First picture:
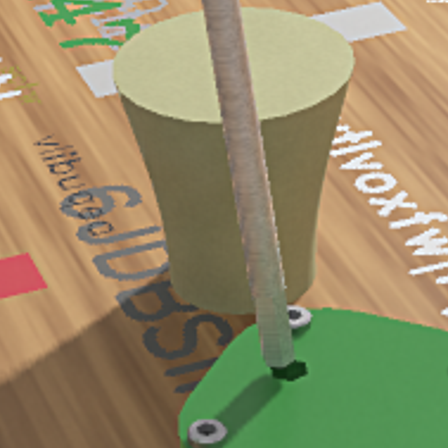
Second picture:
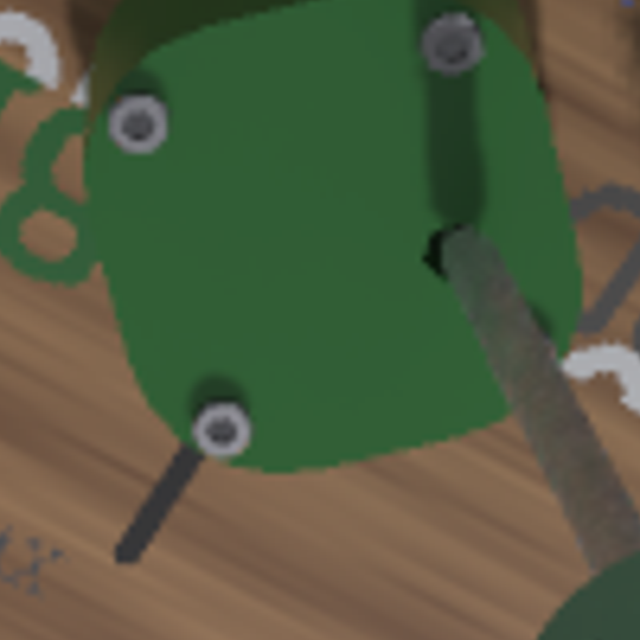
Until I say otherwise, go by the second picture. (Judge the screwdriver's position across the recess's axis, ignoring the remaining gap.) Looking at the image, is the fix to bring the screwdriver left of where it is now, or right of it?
The fix is to bring it left.

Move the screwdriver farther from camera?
Yes

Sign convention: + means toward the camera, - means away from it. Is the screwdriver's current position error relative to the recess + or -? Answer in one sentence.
The error is +.

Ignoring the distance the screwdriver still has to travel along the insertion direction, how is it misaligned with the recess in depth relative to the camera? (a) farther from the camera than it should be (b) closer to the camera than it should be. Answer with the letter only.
b

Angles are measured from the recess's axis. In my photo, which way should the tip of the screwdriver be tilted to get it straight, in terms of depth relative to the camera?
Toward the camera

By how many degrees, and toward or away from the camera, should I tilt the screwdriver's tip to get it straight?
2 degrees, toward the camera.

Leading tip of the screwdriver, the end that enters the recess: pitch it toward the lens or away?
Toward the lens

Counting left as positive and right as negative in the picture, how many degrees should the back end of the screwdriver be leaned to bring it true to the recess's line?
6°

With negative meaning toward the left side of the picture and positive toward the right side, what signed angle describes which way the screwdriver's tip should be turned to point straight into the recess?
+6°

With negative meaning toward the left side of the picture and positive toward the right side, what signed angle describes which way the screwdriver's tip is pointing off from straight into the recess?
-6°
